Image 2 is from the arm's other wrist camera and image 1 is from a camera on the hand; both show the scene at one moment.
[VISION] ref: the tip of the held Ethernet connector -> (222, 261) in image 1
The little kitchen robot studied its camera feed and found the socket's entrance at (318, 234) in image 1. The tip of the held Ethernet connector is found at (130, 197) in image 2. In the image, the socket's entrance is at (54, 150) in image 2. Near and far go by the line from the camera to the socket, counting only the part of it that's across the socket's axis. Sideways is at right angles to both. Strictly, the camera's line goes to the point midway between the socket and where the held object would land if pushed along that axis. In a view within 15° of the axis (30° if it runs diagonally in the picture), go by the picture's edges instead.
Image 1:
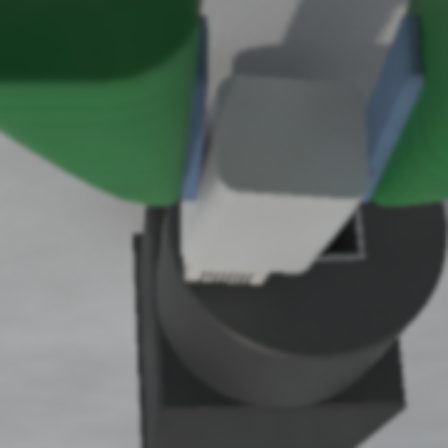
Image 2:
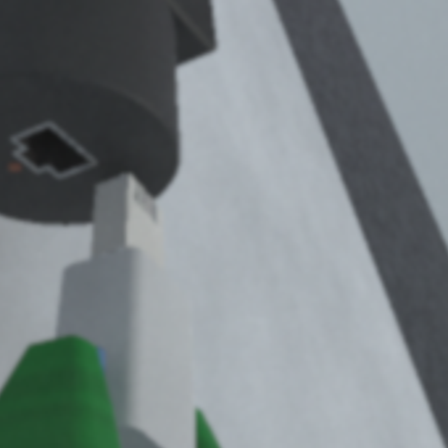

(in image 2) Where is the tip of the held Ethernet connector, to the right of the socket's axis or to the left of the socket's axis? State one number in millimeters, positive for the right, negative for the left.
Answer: 13.4
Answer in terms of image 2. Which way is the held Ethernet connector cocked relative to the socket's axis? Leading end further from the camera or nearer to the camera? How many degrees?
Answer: 5.1° further
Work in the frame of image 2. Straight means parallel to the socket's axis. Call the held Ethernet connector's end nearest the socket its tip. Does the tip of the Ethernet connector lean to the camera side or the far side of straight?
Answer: It leans to the far side, by 5.1°.
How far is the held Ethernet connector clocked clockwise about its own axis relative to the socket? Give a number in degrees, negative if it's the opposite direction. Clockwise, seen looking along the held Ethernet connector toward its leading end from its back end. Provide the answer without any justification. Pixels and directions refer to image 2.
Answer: 2.4
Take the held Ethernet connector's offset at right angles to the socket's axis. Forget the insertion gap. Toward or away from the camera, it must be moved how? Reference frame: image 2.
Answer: Toward the camera
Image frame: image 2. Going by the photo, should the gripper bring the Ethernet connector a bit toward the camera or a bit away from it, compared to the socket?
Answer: A bit toward the camera, 9.2 mm.
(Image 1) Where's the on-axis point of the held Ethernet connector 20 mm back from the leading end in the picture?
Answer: (254, 204)
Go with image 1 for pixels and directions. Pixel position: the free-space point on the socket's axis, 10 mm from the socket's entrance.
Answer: (334, 204)
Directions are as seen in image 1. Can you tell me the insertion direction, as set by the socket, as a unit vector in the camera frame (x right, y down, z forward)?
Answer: [-0.05, 0.21, 0.98]
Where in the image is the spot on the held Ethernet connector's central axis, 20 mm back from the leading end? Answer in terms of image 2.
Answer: (125, 317)
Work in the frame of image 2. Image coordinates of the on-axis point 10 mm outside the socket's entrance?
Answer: (48, 207)
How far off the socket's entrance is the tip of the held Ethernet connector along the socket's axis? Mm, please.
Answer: 2.0 mm
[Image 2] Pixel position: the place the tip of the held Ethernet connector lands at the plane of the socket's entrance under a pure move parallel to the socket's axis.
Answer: (130, 186)
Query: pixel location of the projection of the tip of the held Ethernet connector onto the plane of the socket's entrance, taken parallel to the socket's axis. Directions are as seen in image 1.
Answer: (220, 266)
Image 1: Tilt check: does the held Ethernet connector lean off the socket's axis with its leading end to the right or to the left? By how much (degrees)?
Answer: 5.3° left
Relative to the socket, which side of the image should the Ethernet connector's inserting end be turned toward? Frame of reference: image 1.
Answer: Right
